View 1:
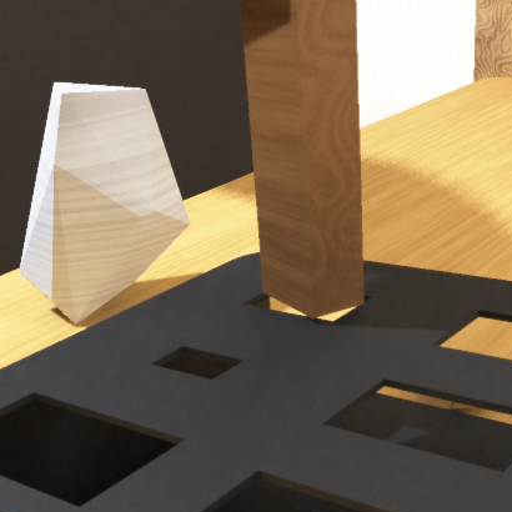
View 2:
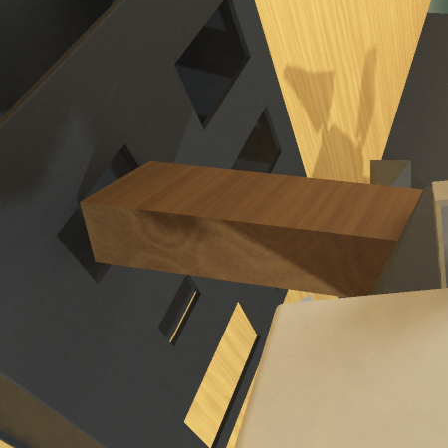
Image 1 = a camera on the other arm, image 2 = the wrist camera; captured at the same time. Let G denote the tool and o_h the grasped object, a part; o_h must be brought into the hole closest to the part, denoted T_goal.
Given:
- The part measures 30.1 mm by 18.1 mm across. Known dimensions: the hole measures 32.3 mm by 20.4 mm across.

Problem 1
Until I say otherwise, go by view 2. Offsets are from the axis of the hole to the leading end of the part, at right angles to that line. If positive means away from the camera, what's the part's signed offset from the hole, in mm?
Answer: +3 mm
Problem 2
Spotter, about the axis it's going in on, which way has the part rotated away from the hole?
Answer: Clockwise
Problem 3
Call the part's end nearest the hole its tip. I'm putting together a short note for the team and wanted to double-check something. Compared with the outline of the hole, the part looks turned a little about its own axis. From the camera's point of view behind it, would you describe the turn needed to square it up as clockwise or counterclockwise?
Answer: Counterclockwise
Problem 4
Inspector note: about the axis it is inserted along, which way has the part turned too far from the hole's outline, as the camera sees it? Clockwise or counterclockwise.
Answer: clockwise
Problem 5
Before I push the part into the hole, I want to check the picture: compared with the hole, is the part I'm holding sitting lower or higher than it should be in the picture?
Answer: higher
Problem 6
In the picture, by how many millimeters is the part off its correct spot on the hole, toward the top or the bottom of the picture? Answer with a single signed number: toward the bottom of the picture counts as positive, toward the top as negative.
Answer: -2 mm
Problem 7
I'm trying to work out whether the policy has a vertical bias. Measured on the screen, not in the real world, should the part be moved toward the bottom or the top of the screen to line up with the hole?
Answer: Bottom
